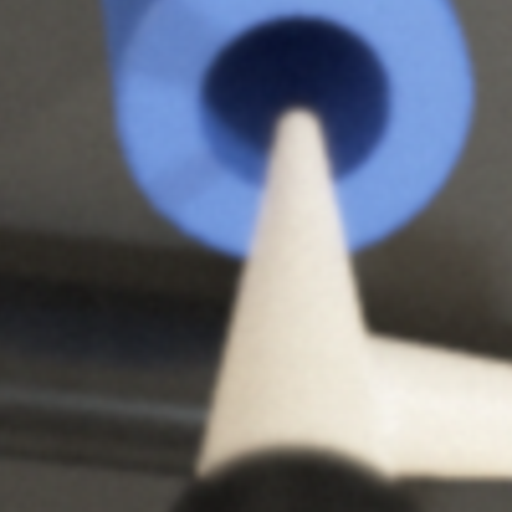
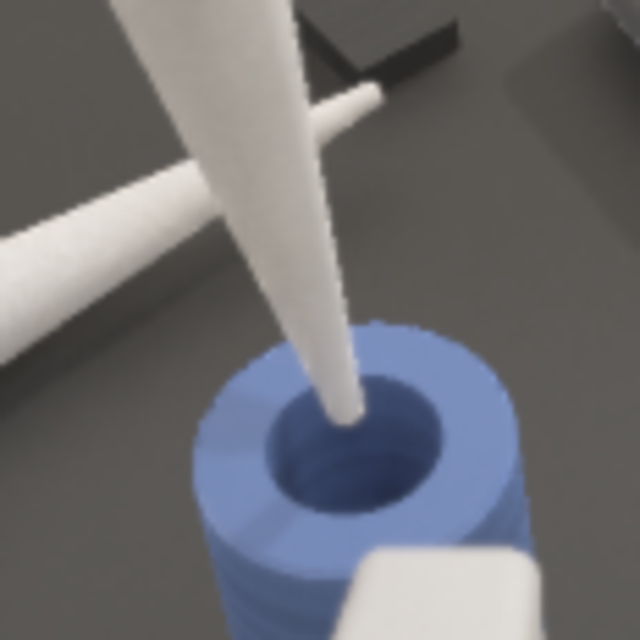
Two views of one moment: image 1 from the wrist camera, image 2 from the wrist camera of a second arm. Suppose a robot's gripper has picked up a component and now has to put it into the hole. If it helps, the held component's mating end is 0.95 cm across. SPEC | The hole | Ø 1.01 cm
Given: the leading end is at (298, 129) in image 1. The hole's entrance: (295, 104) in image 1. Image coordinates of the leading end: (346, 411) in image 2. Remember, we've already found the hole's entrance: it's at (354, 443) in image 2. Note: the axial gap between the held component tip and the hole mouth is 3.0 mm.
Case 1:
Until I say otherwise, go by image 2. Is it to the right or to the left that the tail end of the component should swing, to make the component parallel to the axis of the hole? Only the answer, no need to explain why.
Right
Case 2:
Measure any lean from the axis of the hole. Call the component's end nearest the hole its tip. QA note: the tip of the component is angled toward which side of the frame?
Right
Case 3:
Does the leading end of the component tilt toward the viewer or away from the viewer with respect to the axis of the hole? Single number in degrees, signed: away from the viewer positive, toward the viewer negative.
1
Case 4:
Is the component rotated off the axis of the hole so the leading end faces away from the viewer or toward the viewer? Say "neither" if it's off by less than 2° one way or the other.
neither
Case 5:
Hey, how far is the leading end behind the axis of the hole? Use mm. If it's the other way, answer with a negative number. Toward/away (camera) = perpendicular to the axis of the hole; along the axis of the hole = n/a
-0.1
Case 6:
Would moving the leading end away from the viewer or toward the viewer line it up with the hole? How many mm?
0.1 mm away
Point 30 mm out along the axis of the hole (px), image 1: (353, 373)
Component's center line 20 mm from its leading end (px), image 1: (297, 312)
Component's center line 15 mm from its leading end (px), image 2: (288, 243)
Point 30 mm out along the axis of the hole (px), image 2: (285, 75)
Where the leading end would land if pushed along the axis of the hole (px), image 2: (352, 444)
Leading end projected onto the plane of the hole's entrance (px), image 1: (293, 105)
